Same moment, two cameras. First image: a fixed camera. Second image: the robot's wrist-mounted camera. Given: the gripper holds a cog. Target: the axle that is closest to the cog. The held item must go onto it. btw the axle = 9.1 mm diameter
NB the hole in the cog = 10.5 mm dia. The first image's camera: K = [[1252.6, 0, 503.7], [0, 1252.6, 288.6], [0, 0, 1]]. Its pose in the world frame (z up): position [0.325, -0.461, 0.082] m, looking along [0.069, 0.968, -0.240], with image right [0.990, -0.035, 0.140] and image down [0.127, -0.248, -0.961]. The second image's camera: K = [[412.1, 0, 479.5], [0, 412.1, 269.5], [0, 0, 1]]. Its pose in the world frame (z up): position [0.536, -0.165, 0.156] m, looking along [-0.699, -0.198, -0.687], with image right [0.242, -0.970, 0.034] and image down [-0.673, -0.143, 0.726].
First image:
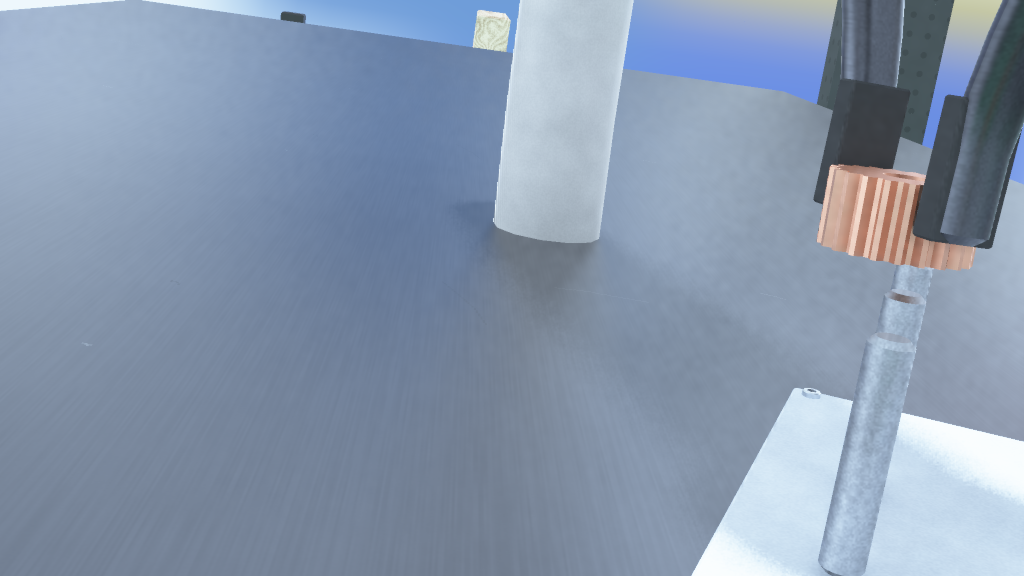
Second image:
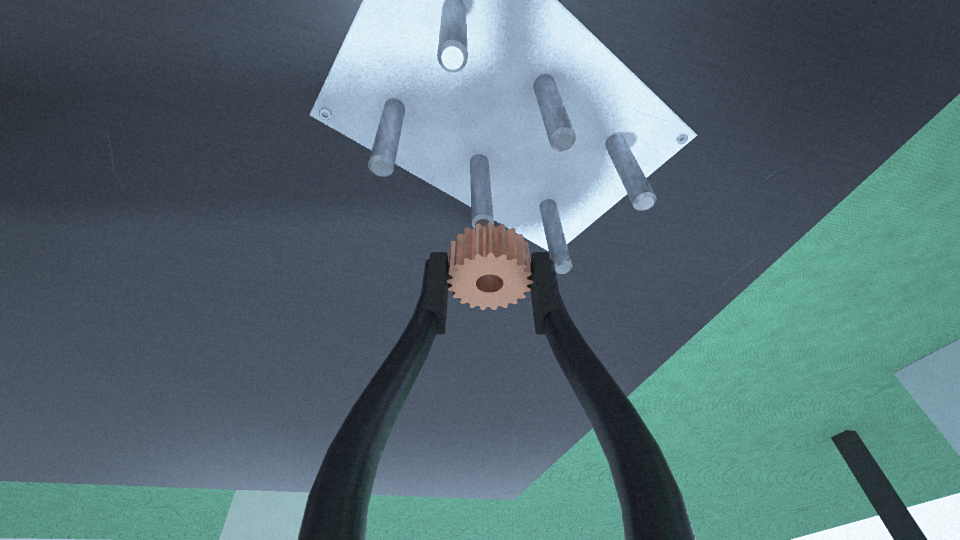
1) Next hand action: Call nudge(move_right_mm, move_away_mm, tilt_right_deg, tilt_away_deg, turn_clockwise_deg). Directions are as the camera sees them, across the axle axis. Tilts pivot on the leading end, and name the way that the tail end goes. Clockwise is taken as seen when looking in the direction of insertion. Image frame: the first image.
nudge(4.5, 5.9, 1, -1, 0)
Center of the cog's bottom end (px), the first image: (893, 253)
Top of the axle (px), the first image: (906, 292)
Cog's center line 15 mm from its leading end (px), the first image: (906, 184)
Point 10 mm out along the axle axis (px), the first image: (916, 248)
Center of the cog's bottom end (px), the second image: (489, 253)
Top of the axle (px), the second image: (482, 225)
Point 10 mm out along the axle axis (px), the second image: (483, 241)
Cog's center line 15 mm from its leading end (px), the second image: (489, 280)
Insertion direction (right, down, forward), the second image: [-0.03, -0.73, 0.69]
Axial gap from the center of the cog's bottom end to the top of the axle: 9.1 mm
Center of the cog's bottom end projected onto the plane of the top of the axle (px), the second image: (488, 238)
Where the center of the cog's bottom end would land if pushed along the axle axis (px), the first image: (884, 293)
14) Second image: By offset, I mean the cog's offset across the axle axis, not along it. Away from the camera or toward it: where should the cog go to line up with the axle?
Toward it
